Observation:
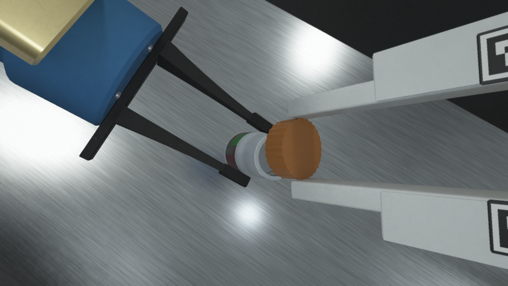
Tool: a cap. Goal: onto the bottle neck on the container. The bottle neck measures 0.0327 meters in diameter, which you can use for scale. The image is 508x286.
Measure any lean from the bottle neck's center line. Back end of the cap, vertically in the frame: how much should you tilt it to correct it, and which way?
4°, down

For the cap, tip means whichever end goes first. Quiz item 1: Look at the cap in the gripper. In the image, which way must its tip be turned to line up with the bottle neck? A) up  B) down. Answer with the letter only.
A

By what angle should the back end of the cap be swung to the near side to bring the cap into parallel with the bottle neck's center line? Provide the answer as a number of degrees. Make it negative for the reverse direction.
15

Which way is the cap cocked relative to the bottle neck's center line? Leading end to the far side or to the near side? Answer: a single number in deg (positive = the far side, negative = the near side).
-15

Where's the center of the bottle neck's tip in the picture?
(275, 157)

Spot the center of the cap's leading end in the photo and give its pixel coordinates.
(286, 149)

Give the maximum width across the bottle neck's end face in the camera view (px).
45

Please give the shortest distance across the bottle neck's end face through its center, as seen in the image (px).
39

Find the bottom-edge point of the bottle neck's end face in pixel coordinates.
(274, 179)

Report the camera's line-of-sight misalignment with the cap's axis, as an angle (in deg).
47

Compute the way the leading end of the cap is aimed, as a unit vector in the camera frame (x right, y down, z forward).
[-0.65, 0.05, 0.76]

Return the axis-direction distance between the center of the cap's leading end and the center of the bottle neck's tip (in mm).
13.7

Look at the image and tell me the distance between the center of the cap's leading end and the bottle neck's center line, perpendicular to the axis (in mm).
5.7
